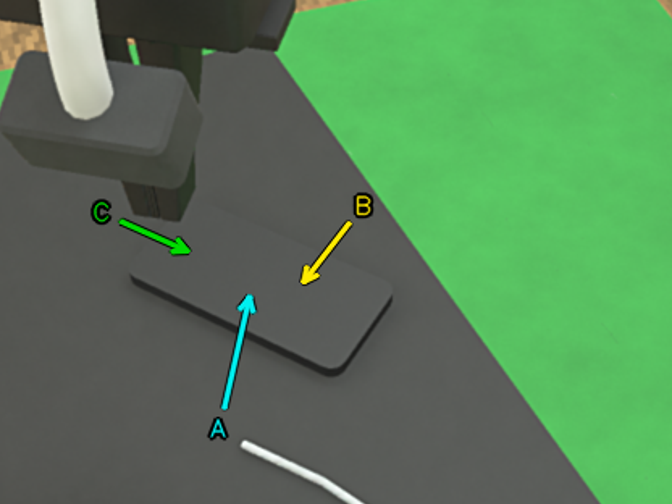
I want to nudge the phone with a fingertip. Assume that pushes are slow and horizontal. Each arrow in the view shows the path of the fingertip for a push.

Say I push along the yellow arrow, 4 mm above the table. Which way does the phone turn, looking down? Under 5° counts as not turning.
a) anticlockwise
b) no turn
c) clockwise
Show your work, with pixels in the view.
The push goes from (349, 223) to (303, 281).
In the view, it goes mostly down.
The center of mass is at (259, 283).
The push's line passes right of the center of mass.
Pushing down, right of the center of mass, turns it clockwise.
Answer: c
